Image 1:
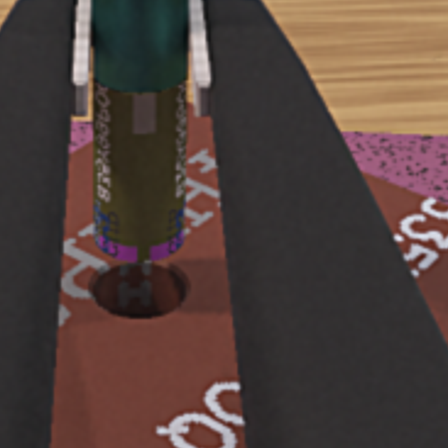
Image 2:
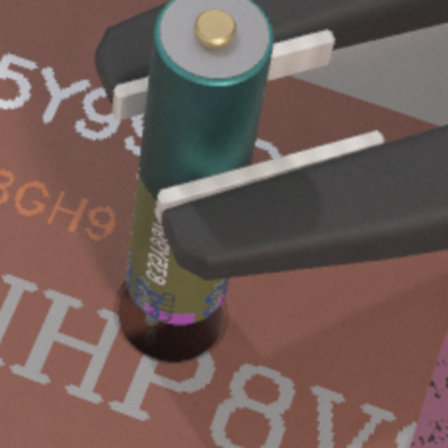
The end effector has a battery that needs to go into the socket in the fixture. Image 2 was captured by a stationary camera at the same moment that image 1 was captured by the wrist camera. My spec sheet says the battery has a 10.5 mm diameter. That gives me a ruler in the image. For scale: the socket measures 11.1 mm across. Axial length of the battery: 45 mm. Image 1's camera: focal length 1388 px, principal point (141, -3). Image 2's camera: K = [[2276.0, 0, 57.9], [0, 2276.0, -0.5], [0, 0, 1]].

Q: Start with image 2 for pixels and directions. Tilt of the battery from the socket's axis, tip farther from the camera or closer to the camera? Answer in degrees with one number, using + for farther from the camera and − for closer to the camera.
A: 0

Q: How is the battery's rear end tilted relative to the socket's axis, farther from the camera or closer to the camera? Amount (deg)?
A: 0 degrees

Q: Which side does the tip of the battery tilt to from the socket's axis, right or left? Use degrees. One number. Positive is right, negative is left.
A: 0

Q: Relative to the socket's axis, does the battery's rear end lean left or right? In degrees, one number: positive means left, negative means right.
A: 0
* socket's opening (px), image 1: (139, 286)
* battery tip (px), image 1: (139, 238)
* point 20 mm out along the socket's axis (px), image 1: (140, 141)
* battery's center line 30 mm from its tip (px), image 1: (140, 3)
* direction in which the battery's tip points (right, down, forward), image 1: [0.00, 0.91, 0.42]
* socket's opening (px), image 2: (171, 312)
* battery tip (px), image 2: (177, 280)
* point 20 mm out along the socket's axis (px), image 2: (187, 213)
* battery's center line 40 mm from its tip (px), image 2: (210, 59)
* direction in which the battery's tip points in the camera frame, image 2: [-0.03, 0.59, 0.81]
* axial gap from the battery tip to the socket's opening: 6.9 mm
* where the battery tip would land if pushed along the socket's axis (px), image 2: (171, 312)
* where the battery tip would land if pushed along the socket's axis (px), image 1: (138, 286)
